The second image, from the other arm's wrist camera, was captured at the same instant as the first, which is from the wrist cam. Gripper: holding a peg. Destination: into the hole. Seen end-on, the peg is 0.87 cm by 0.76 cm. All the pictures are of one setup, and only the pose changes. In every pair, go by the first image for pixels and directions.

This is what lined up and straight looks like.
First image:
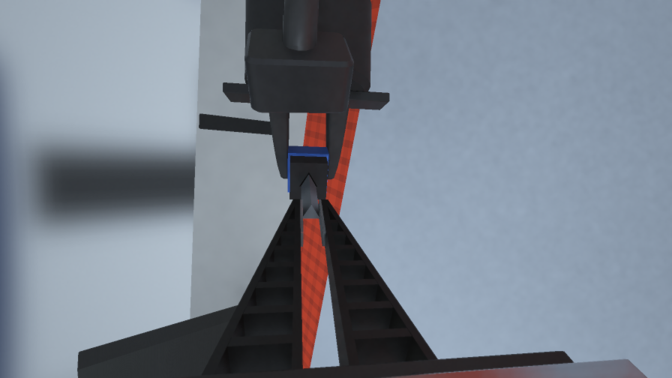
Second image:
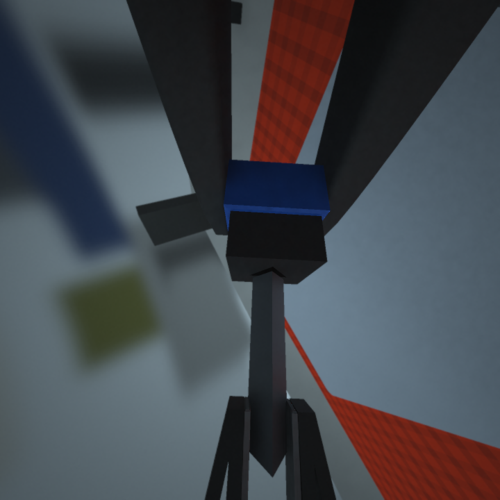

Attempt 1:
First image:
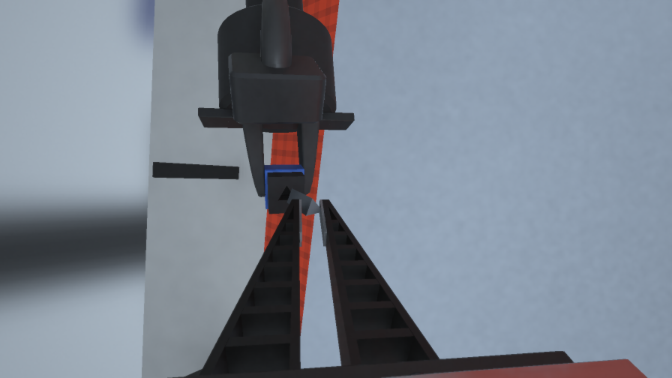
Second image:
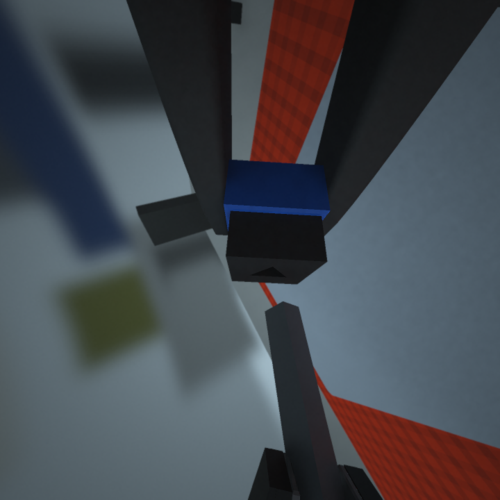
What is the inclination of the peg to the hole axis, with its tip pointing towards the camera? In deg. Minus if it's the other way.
-6
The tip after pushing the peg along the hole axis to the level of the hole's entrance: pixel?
(291, 192)
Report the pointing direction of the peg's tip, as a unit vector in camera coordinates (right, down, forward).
[-0.40, -0.13, 0.91]

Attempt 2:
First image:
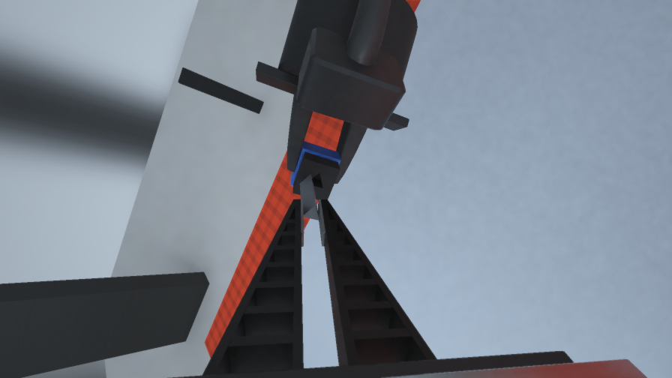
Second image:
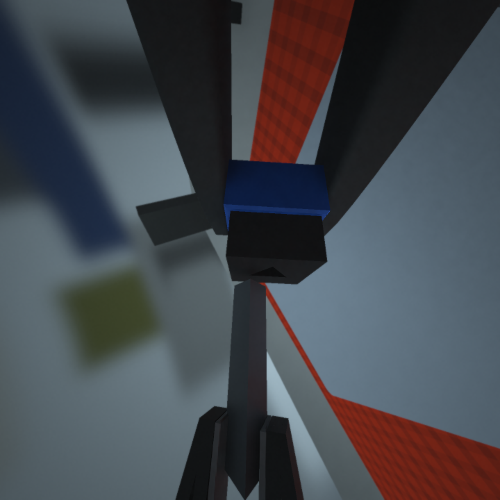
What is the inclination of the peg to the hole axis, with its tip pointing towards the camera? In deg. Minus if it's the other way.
-1
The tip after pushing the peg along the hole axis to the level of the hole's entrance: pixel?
(308, 179)
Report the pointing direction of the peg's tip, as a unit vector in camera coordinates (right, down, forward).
[-0.14, -0.45, 0.88]

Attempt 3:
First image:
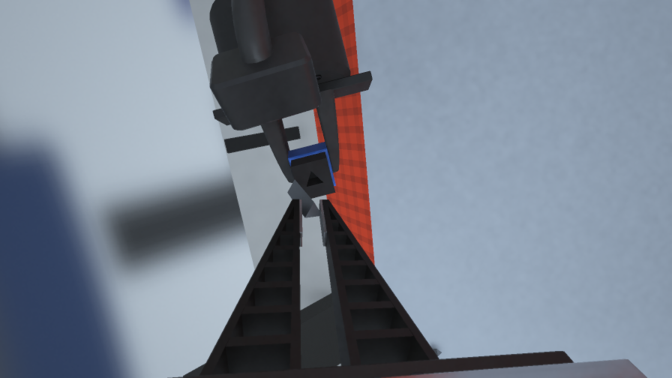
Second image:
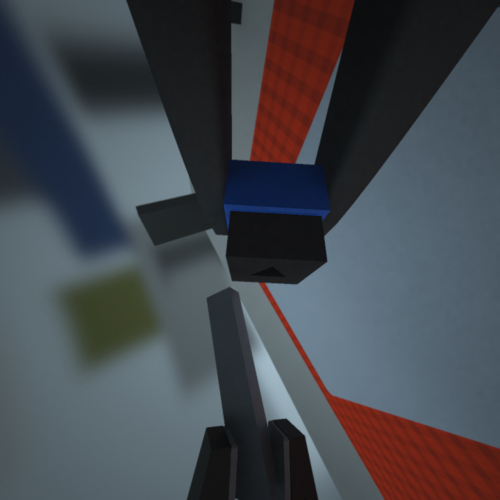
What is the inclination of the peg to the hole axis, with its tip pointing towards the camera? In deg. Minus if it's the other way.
-5
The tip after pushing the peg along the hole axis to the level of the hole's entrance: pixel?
(294, 183)
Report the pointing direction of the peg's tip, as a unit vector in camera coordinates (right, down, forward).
[-0.38, -0.32, 0.87]
